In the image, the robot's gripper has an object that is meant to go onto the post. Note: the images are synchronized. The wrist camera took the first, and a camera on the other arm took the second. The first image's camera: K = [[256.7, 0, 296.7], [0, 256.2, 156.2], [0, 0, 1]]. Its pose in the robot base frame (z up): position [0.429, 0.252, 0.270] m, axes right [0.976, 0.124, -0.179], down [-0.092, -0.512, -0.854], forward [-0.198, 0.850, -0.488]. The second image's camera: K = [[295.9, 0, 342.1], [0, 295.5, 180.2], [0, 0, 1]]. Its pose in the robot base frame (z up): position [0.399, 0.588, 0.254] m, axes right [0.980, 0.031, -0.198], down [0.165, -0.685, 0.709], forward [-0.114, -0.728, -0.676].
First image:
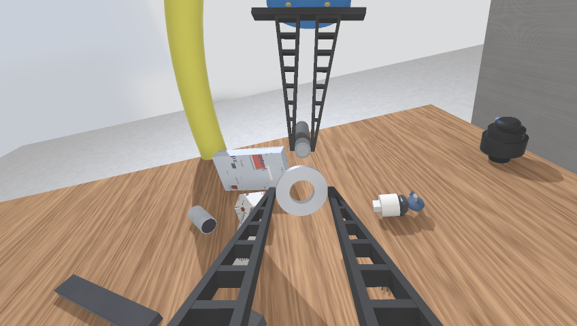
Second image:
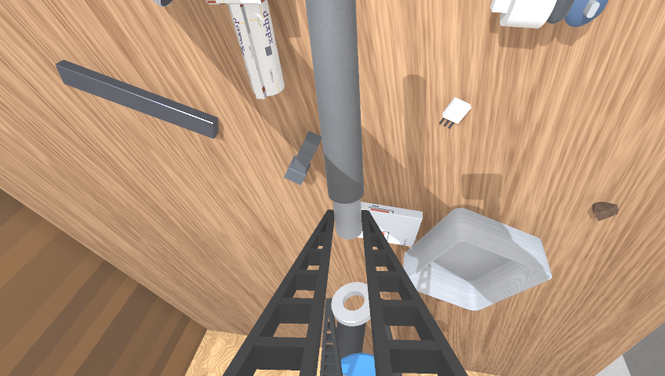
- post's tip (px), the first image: (302, 150)
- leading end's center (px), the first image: (301, 189)
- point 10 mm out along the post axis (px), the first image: (302, 153)
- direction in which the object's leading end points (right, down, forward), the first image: [-0.14, -0.26, 0.96]
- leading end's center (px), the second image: (353, 300)
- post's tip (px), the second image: (349, 233)
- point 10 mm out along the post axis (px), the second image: (350, 246)
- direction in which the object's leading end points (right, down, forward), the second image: [-0.22, -0.84, -0.49]
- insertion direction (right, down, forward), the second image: [-0.07, -0.86, -0.51]
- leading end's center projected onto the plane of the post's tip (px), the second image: (347, 223)
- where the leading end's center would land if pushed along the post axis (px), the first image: (300, 159)
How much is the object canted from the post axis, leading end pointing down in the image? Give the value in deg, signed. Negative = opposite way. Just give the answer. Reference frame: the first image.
0
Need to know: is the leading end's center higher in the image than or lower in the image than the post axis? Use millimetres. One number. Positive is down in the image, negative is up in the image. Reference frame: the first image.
8.1
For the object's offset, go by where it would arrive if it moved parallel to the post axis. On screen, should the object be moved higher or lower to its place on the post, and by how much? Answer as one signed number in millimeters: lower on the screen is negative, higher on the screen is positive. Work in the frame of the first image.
+8.1 mm
